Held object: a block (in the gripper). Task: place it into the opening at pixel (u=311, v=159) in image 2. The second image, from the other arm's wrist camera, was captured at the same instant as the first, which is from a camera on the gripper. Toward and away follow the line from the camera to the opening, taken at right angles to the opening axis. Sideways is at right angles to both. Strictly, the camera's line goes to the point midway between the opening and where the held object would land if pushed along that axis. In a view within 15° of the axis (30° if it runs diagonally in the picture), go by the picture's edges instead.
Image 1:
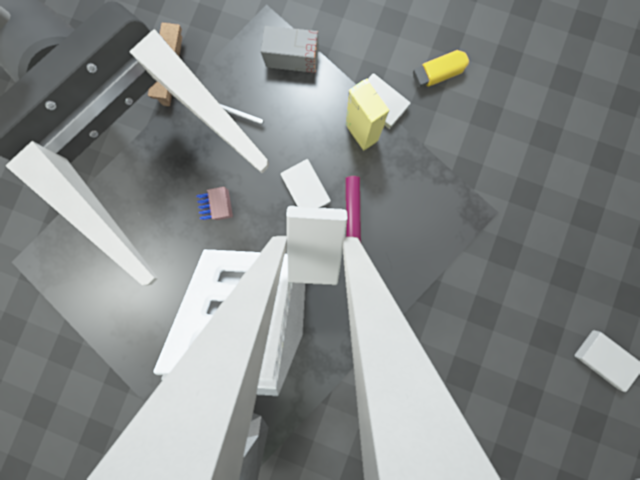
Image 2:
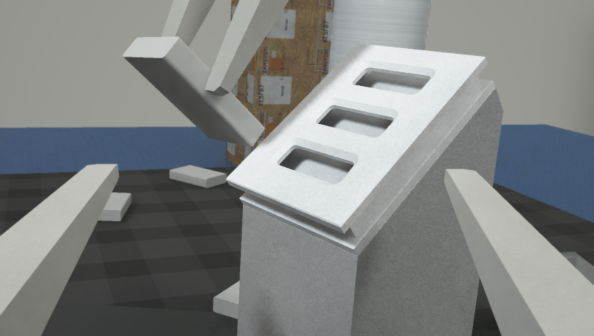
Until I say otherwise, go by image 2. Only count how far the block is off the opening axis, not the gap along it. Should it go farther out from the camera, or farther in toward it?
Farther in toward the camera, 36.0 mm.
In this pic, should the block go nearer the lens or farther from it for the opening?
Nearer
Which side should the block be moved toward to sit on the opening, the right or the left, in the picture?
right
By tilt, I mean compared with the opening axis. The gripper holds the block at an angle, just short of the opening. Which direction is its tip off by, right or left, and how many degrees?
Right, 9.8 degrees
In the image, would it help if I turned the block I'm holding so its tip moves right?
No
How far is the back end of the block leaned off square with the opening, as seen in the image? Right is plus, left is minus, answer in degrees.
-9.8°
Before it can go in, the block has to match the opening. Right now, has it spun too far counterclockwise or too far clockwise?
counterclockwise
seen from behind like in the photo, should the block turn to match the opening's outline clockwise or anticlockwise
clockwise
